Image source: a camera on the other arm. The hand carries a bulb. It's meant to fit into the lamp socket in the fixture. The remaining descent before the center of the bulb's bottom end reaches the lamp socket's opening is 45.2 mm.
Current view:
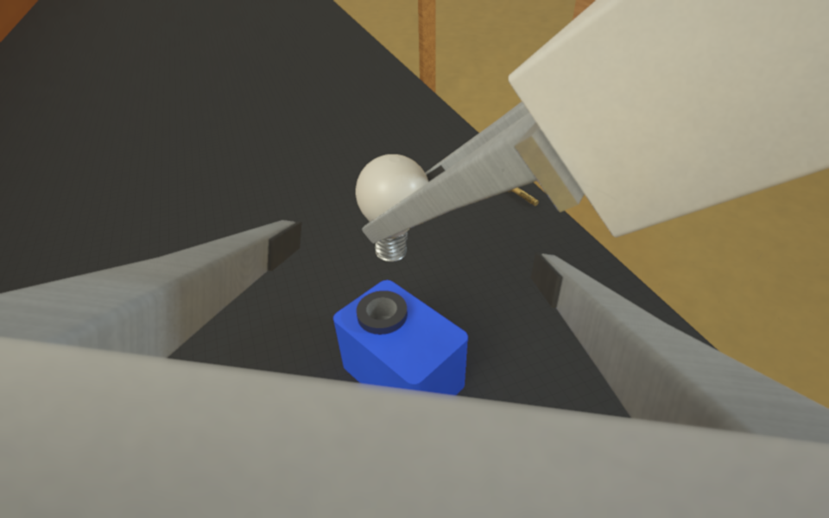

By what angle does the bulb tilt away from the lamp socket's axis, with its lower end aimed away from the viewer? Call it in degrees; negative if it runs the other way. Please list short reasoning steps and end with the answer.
Lower end at [390, 252]
50 mm back along its center line: [393, 171]
If it were straight, that would be at [384, 171]
The difference has a component of 0.2 px away from the viewer
At about 1.1 px/mm, that's 0.2 / 1.1 = 0.2 mm
Its rear end leans asin(0.2 / 50) = 0° that way
Final answer: 0
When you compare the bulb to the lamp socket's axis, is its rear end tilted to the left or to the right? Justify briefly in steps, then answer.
Lower end at [390, 252]
50 mm back along its center line: [393, 171]
If it were straight, that would be at [384, 171]
The difference has a component of 9.8 px to the right
At about 2.12 px/mm, that's 9.8 / 2.12 = 4.6 mm
Its rear end leans asin(4.6 / 50) = 5° that way, so its lower end points to the left
Final answer: right
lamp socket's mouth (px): [381, 308]
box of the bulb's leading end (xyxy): [376, 243, 404, 261]
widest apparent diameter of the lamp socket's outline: 30 px
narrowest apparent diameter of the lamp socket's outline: 22 px
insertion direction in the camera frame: [0.03, 0.76, 0.65]
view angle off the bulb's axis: 50 deg
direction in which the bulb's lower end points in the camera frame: [-0.06, 0.76, 0.64]
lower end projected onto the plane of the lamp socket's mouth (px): [395, 309]
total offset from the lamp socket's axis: 8.4 mm
